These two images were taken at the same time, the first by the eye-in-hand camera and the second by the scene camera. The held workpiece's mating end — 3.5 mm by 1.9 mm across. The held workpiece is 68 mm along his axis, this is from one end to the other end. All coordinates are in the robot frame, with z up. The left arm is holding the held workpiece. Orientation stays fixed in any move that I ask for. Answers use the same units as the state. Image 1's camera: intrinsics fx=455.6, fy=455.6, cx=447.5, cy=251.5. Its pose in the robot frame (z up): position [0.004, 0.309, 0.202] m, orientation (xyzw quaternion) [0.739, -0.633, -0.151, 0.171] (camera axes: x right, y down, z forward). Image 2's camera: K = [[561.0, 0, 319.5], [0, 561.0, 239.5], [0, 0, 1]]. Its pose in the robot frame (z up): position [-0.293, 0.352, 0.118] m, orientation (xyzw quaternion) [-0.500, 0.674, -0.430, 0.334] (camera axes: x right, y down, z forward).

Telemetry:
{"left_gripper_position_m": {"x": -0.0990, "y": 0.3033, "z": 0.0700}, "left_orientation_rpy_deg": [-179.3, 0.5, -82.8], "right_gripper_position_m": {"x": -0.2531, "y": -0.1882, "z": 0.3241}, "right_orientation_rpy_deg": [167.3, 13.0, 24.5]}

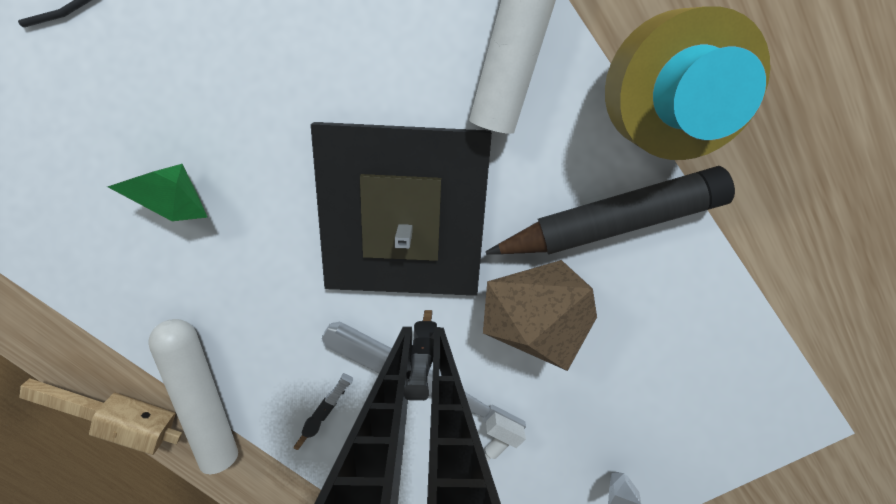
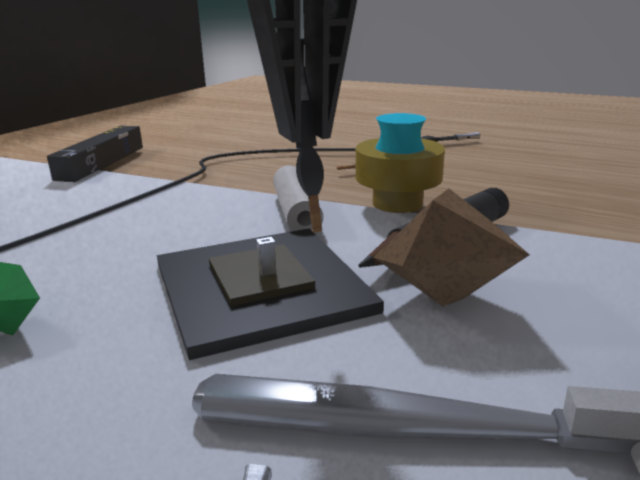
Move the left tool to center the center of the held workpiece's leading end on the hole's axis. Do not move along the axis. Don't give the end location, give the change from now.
{"x": 0.0254, "y": 0.0154, "z": 0.0000}
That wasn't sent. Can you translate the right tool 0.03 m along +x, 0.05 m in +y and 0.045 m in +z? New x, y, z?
{"x": -0.2231, "y": -0.1382, "z": 0.3691}
